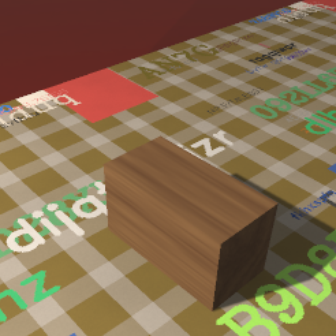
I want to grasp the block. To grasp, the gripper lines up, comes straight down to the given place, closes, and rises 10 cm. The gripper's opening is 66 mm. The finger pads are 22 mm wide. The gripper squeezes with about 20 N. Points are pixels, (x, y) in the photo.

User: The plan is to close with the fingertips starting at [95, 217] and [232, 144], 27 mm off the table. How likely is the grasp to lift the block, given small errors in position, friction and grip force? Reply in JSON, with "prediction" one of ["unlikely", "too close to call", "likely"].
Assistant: {"prediction": "likely"}
